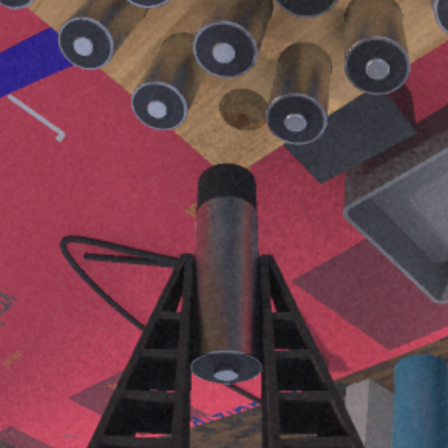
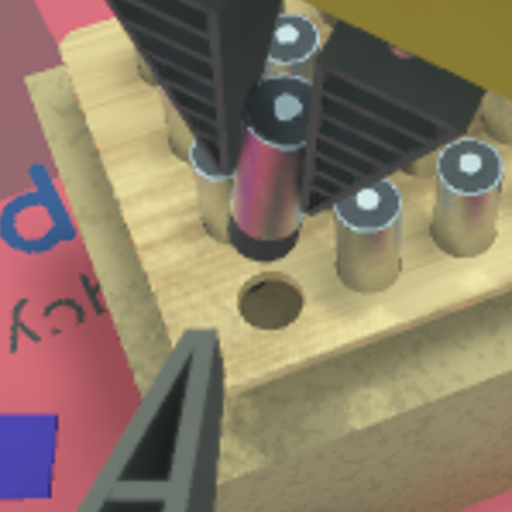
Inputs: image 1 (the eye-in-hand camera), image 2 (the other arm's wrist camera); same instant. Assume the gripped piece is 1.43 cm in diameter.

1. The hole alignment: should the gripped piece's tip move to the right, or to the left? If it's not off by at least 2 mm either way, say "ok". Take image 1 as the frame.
ok
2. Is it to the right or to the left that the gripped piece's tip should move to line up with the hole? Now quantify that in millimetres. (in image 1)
1.2 mm left
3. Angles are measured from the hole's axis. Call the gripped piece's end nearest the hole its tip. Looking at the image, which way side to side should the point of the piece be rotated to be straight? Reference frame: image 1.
Right
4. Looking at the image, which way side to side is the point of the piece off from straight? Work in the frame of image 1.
Left
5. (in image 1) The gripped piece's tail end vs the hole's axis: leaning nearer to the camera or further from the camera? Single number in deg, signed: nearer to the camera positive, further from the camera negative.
0
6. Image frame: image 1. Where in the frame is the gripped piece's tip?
(226, 183)
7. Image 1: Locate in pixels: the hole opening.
(244, 110)
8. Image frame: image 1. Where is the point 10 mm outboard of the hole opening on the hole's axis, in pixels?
(238, 130)
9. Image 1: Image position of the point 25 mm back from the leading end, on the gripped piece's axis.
(226, 264)
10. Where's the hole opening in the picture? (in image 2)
(270, 300)
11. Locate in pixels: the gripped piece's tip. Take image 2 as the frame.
(263, 230)
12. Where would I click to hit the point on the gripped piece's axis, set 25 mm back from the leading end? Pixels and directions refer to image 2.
(273, 175)
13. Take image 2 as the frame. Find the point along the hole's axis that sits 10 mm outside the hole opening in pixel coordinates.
(267, 278)
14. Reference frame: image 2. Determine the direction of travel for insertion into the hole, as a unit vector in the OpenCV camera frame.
[-0.03, 0.49, 0.87]
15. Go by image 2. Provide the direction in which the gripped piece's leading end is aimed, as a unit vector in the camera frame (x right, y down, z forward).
[-0.18, 0.37, 0.91]
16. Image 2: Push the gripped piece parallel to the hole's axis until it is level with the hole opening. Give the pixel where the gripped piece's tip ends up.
(274, 304)
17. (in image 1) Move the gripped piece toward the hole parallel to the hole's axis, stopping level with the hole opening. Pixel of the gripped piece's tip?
(248, 112)
